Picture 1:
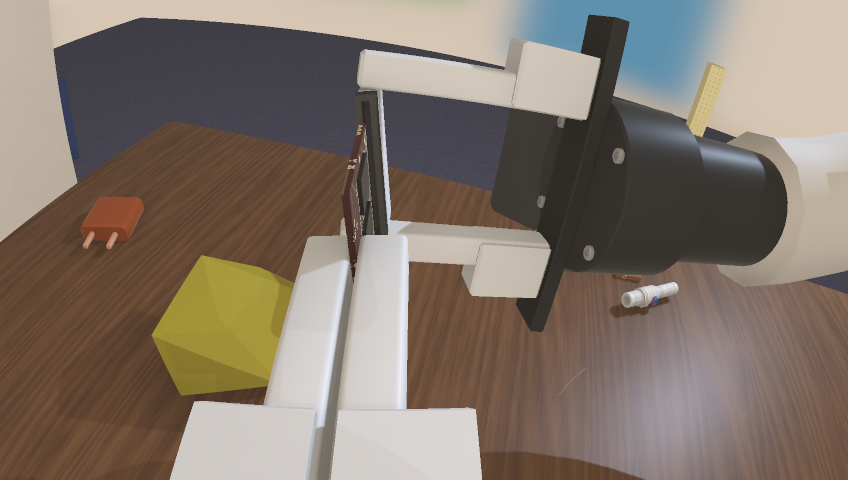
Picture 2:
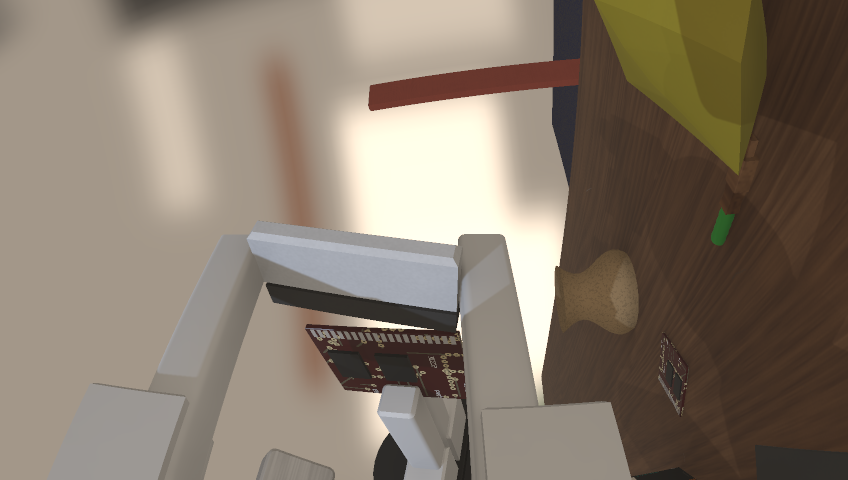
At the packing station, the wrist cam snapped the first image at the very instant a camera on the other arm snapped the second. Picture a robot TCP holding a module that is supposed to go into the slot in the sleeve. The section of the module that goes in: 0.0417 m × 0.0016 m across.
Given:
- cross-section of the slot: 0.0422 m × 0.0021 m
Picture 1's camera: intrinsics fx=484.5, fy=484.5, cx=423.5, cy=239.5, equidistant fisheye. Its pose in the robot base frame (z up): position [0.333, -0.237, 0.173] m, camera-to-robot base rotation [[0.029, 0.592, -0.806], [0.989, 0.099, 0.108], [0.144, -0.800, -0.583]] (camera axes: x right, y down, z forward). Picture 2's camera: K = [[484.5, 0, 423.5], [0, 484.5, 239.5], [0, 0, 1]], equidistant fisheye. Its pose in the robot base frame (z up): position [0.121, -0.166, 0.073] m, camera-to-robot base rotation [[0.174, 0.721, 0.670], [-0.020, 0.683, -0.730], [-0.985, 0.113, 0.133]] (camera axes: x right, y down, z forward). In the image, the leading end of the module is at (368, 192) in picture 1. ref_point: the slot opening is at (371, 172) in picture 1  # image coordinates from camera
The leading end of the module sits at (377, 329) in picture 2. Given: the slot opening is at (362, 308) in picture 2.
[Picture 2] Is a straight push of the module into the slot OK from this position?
Not yet. Swing the module's rear end 8° to the left and 4° further from the camera, pivoting on its leading end. Move the module 2.6 mm to the left and 0.9 mm further from the camera. Then slide it straight in.
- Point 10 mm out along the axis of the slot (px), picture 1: (367, 184)
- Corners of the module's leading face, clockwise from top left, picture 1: (359, 124), (365, 124), (376, 250), (370, 250)
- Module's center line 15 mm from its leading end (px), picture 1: (363, 223)
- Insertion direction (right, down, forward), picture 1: [0.00, -0.47, 0.89]
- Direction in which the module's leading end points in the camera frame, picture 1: [-0.01, -0.60, 0.80]
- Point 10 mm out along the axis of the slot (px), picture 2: (367, 331)
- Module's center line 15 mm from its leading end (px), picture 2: (392, 360)
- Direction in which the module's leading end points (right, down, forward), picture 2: [-0.19, -0.71, -0.68]
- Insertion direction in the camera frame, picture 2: [-0.03, -0.70, -0.72]
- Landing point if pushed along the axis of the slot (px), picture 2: (373, 309)
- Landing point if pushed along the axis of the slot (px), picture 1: (371, 180)
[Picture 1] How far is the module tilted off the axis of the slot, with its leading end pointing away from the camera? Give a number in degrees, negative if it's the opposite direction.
-9
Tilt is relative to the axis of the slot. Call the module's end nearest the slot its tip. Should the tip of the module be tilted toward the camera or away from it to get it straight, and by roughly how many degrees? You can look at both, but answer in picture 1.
Away from the camera, 9°
